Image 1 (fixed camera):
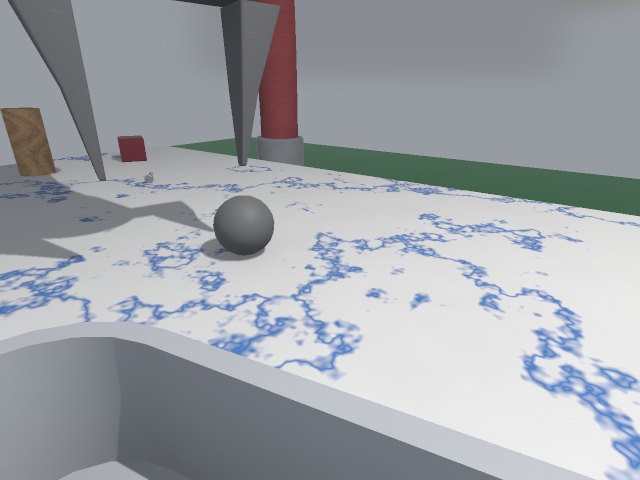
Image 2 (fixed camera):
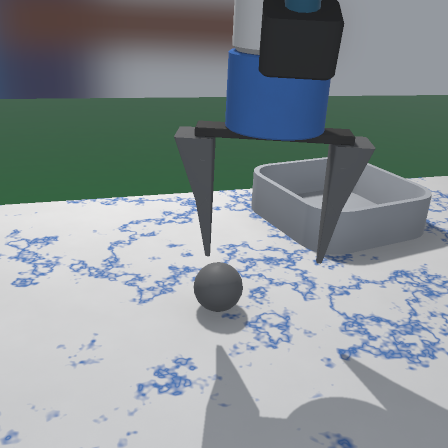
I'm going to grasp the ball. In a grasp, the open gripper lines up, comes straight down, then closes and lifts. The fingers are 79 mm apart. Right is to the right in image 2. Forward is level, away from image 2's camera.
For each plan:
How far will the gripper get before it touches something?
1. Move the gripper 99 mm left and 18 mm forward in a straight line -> All the way
